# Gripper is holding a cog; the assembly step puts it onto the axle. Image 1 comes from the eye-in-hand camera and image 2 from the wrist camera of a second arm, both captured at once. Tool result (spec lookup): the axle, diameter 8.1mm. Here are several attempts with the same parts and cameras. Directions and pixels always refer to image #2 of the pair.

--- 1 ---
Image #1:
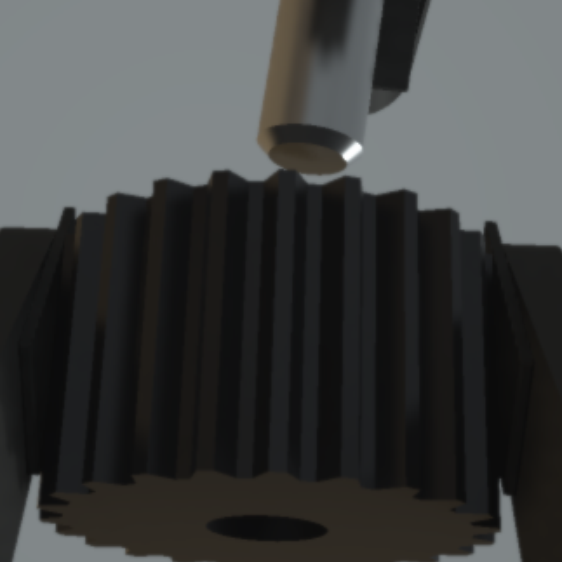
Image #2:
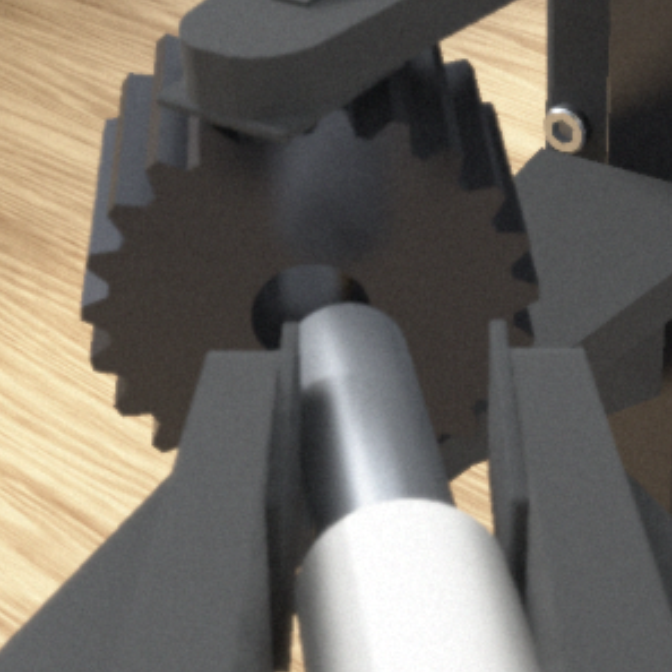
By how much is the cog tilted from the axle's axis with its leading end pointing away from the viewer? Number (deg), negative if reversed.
6
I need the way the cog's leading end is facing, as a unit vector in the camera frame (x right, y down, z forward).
[0.05, 0.58, -0.81]

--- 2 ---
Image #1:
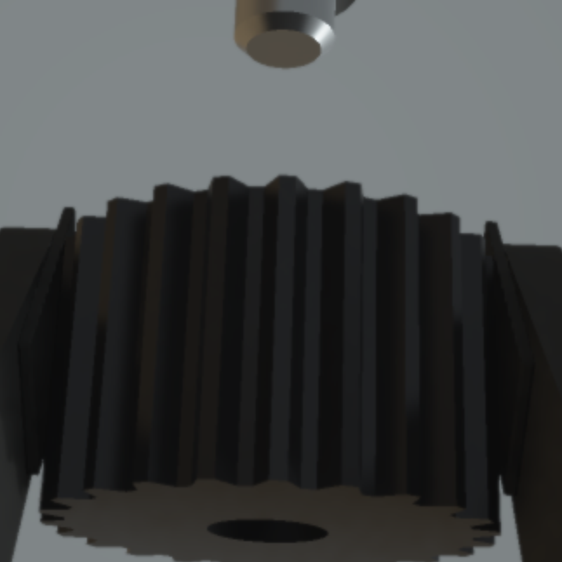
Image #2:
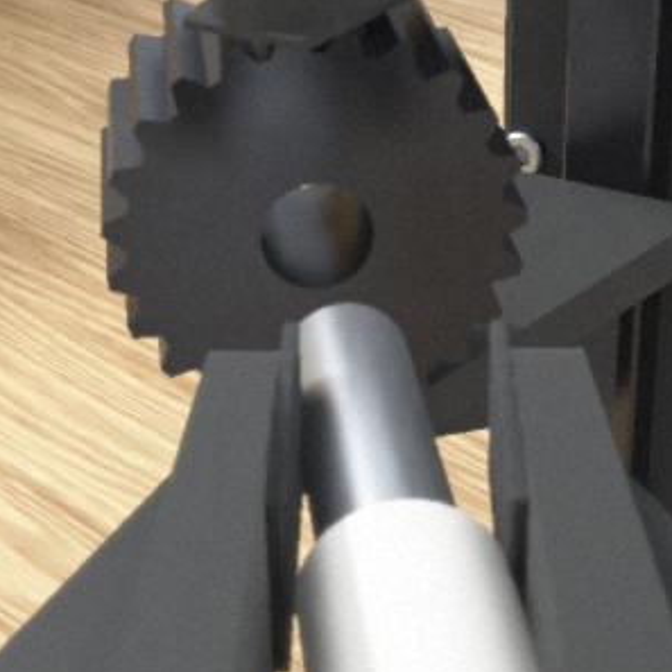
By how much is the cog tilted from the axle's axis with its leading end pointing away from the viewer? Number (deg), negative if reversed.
0
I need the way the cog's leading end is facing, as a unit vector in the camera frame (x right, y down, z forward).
[0.12, 0.48, -0.87]
